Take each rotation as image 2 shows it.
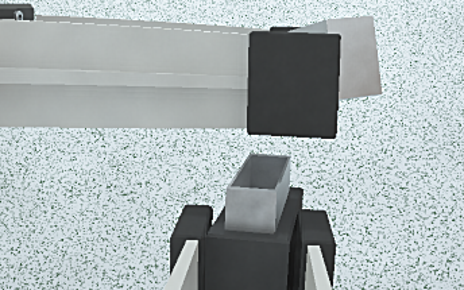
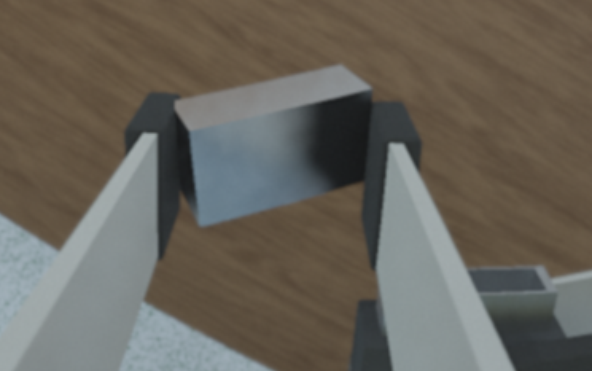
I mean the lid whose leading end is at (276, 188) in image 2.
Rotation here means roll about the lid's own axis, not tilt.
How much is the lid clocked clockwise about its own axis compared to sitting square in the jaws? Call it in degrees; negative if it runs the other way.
-24
